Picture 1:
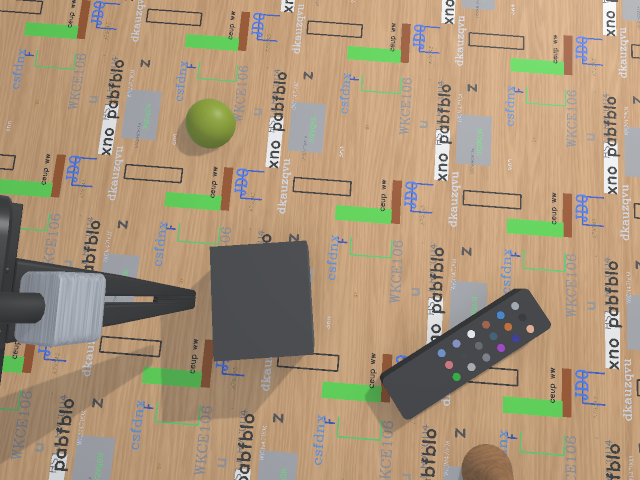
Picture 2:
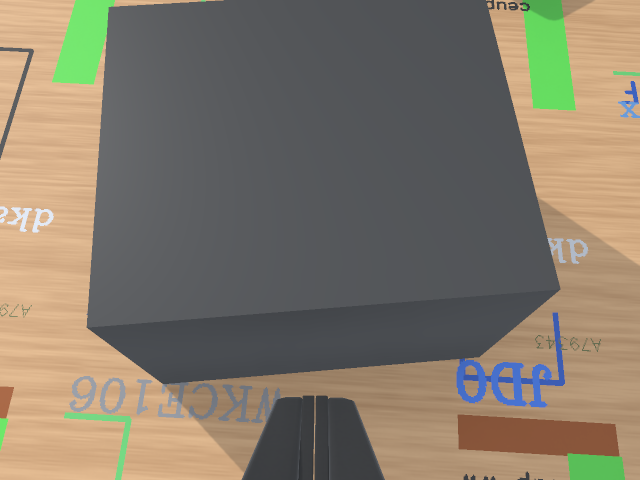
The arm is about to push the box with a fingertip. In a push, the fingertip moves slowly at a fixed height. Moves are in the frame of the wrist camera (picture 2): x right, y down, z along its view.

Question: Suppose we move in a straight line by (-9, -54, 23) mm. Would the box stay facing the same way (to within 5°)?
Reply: No.
